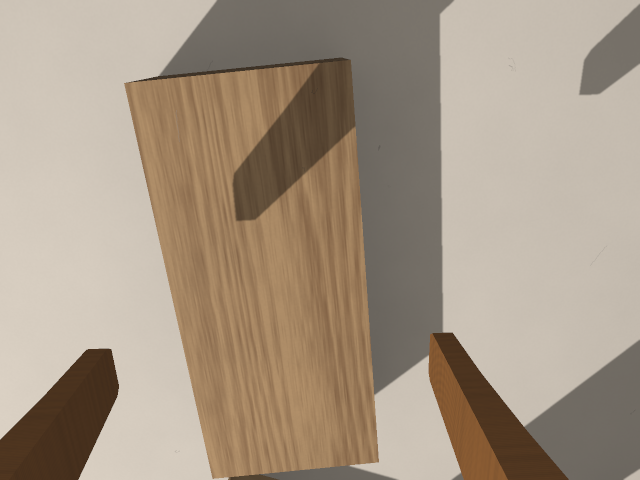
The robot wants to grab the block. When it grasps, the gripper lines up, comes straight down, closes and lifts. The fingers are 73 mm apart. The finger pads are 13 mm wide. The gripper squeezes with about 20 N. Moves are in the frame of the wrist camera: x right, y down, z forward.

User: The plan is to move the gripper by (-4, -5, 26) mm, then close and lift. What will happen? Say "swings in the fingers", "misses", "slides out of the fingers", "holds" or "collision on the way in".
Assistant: misses
